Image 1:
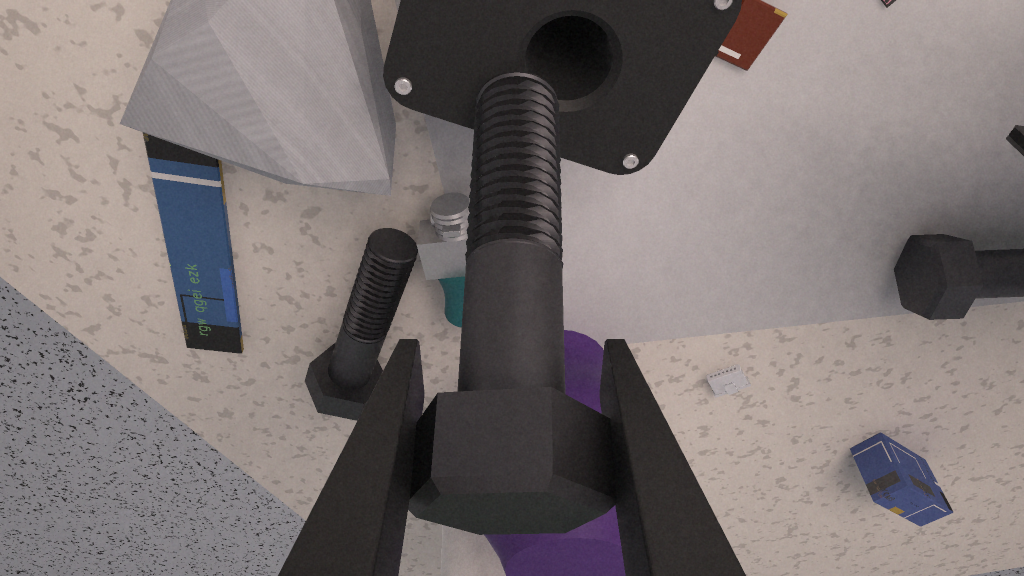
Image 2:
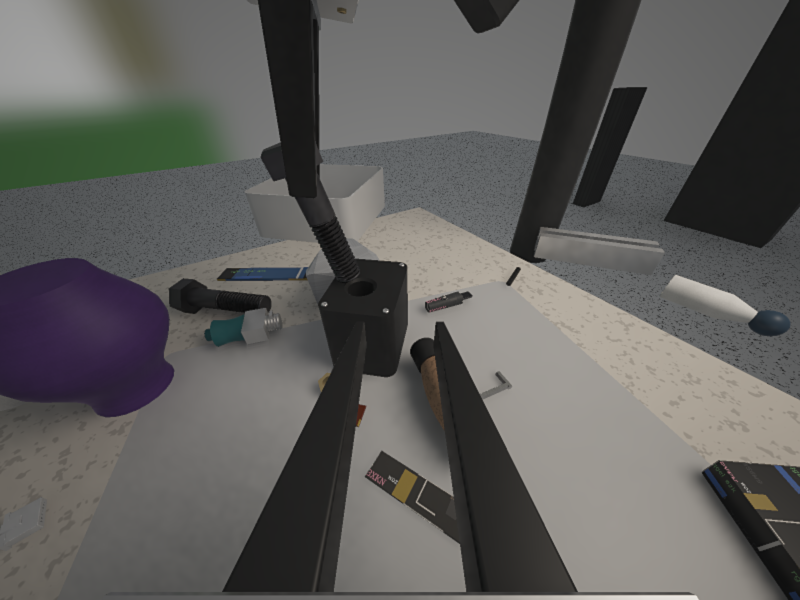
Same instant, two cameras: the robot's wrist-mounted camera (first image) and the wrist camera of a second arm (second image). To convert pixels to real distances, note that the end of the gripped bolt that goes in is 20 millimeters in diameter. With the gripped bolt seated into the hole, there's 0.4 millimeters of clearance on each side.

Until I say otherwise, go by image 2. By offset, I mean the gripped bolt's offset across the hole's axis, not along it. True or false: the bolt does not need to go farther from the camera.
True
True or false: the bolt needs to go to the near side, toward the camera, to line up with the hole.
True
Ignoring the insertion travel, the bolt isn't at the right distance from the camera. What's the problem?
It's too far from the camera.
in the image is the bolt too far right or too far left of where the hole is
too far left
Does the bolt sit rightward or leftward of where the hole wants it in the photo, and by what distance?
Leftward, 7.7 mm
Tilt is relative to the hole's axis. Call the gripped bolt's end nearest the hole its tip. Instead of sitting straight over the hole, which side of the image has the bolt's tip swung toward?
Right
